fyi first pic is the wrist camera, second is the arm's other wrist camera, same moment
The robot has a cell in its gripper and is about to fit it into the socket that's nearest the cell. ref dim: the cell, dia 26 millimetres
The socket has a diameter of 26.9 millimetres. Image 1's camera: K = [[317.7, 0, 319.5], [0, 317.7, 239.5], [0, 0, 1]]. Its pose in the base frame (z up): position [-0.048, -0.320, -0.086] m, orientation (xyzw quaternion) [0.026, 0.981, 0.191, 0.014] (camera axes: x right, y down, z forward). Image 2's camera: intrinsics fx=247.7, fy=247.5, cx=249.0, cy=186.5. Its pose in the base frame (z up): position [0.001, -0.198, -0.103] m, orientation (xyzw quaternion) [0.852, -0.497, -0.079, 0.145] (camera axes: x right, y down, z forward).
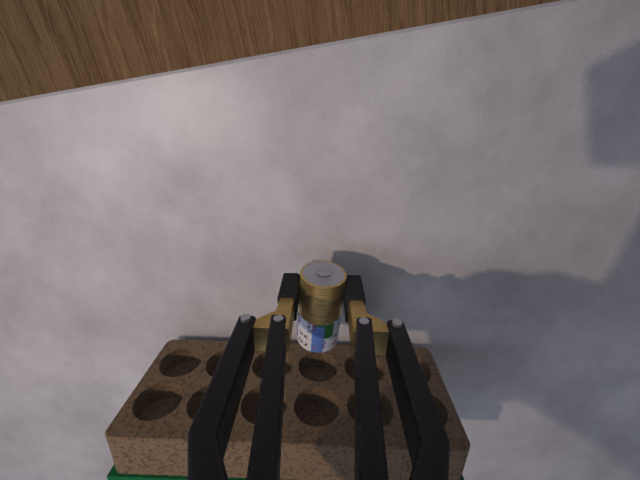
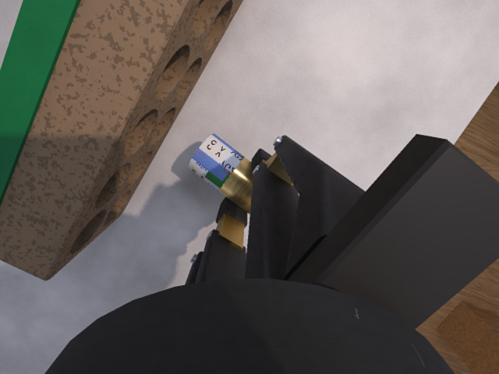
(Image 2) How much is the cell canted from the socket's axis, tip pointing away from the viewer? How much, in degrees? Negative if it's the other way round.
+7
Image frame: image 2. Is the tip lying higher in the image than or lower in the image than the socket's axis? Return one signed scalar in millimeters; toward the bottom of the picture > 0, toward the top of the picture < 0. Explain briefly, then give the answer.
Tip at (201, 150), socket at (162, 127)
Gap along the axis ≈ 25.8 mm
Pushed straight in, it lands at (162, 125)
Its miss has a component of 1.2 px toward the top of the picture
Scale that way ≈ 1.71 px/mm
Offset = 1.2 / 1.71 = 0.7 mm
Answer: -0.7
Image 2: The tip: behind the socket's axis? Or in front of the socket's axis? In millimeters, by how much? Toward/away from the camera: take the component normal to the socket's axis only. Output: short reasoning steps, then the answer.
Image 2: tip at (201, 150), socket at (162, 127)
Image 1: tip at (317, 336), socket at (318, 366)
Let g be the gap along the axis, d the offset away from image 2's camera, and s the offset downward in image 2
s ≈ -0.7 mm
In image 2 it looks 24.8 mm out along the axis: 0.98 g + 0.21 d = 24.8
In image 1 it looks 17.4 mm out along the axis: 0.72 g + 0.67 d - 0.17 s = 17.4
Solving: g = 25.7 mm, d = -1.8 mm
Answer: In front, 1.8 mm
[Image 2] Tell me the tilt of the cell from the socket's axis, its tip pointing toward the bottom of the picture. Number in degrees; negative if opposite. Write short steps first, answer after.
Tip at (201, 150)
30 mm back along its center line: (240, 181)
If it were straight, that would be at (242, 177)
The difference has a component of 4.0 px toward the bottom of the picture
At about 1.62 px/mm, that's 4.0 / 1.62 = 2.5 mm
Its rear end leans asin(2.5 / 30) = 5° that way, so its tip points toward the top of the picture
Answer: -5
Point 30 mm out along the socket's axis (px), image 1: (319, 329)
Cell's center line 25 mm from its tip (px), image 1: (320, 306)
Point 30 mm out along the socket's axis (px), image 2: (206, 155)
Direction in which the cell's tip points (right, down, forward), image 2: [-0.79, -0.61, -0.07]
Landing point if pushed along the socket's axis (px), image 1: (316, 368)
